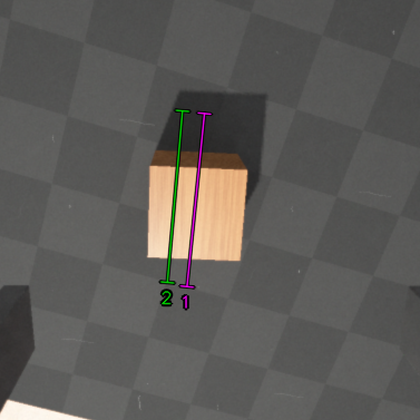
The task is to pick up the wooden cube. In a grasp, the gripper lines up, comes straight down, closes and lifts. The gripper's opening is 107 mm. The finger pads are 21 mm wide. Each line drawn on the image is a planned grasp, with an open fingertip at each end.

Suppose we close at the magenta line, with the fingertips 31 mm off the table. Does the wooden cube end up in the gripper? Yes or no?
Yes
